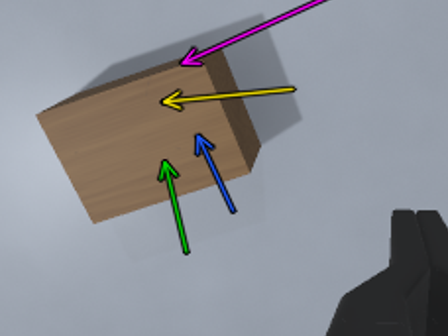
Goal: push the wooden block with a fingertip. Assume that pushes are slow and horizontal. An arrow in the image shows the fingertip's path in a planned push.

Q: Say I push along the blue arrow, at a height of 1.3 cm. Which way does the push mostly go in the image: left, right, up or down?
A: up

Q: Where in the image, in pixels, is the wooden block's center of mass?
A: [158, 131]

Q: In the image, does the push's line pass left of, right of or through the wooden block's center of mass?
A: Right of it

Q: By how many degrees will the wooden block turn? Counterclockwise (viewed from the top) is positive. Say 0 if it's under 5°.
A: 29
